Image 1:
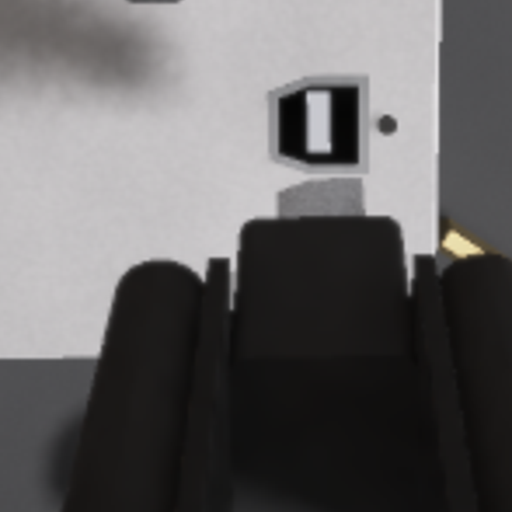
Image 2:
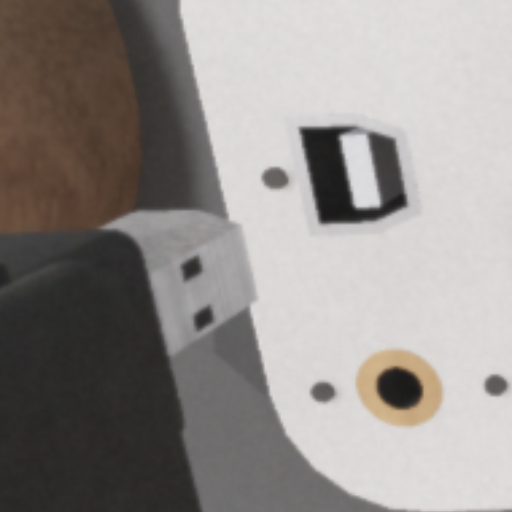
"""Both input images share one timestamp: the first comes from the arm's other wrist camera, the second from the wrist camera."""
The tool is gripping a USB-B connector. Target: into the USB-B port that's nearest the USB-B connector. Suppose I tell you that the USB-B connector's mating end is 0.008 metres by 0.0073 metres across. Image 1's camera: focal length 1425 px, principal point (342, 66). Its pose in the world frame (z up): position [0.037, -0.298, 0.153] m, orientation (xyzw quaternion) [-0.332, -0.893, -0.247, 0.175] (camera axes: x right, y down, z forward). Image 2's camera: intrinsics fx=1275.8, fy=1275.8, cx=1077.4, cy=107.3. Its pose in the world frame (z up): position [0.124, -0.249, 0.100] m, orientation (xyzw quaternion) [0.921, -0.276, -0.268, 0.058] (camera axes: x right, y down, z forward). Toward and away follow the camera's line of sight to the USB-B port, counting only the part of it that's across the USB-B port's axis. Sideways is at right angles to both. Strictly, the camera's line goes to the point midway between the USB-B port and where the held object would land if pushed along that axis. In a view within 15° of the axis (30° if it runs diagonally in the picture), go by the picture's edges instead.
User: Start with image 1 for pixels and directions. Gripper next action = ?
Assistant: It's lined up and straight, so push it straight in.

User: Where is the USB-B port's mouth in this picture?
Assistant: (318, 125)

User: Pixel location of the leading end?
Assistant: (320, 218)

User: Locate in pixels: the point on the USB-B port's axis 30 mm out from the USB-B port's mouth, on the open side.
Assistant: (321, 280)

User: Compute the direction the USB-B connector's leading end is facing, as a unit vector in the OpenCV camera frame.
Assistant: [-0.02, -0.38, 0.92]

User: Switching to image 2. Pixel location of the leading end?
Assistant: (200, 263)

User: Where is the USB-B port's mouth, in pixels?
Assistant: (355, 174)

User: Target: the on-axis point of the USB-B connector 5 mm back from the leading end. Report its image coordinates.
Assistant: (150, 291)

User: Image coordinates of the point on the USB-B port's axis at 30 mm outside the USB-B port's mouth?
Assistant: (88, 326)

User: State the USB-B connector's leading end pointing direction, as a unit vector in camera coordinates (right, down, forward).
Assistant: [0.01, -0.26, 0.97]

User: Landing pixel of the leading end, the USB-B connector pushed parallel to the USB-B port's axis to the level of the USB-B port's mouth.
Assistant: (355, 174)

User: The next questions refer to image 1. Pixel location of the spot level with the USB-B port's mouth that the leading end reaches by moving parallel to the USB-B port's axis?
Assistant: (318, 125)
